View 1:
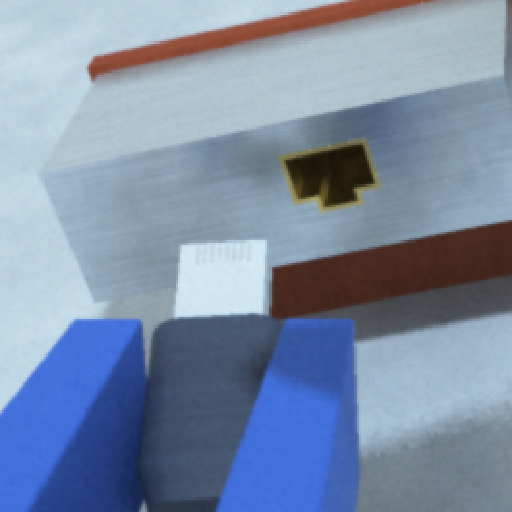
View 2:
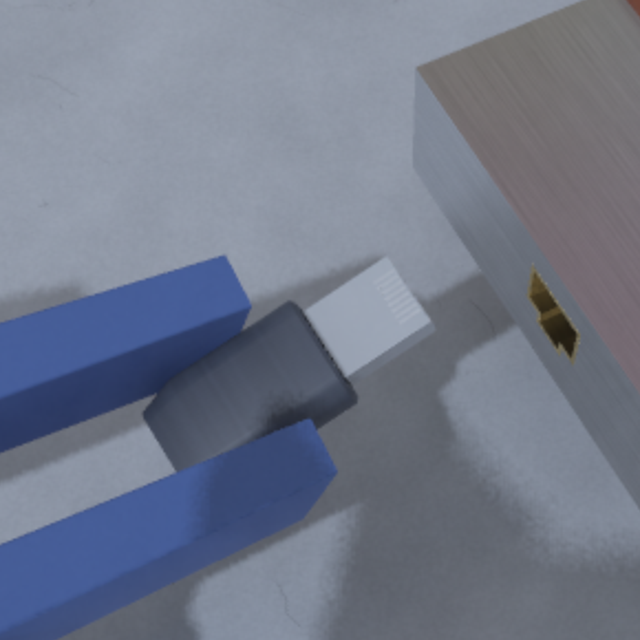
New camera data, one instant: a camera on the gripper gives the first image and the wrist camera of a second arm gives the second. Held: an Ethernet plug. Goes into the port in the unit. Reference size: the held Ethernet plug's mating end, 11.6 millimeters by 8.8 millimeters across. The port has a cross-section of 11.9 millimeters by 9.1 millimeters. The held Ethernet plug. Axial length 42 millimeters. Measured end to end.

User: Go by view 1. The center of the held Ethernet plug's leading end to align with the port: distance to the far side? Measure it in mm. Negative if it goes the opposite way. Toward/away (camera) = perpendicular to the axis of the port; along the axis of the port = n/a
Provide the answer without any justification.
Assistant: -9.0
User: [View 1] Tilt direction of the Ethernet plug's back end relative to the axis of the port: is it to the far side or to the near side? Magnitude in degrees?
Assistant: Far side, 14°
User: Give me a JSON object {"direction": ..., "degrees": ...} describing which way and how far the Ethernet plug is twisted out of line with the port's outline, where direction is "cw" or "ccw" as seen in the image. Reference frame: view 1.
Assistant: {"direction": "cw", "degrees": 13}
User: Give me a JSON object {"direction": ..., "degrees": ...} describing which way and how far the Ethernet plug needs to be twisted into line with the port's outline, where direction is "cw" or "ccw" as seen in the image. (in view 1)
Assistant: {"direction": "ccw", "degrees": 13}
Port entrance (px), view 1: [330, 171]
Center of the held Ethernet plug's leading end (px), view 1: [227, 256]
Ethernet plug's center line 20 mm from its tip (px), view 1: [219, 371]
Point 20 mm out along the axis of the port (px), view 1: [313, 241]
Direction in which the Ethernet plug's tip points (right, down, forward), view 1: [-0.08, -0.70, 0.71]
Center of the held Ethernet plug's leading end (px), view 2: [412, 293]
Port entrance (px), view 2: [553, 315]
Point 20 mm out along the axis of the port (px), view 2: [430, 371]
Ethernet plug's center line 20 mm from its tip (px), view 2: [298, 368]
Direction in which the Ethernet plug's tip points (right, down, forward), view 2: [0.84, -0.55, -0.04]
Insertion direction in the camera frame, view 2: [0.88, -0.42, 0.23]
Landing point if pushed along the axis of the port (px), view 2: [503, 252]
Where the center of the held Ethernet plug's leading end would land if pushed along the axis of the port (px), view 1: [245, 202]
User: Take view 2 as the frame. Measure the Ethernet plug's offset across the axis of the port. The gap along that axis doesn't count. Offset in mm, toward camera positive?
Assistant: -8.4 mm
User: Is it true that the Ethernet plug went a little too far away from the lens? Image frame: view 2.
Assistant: Yes
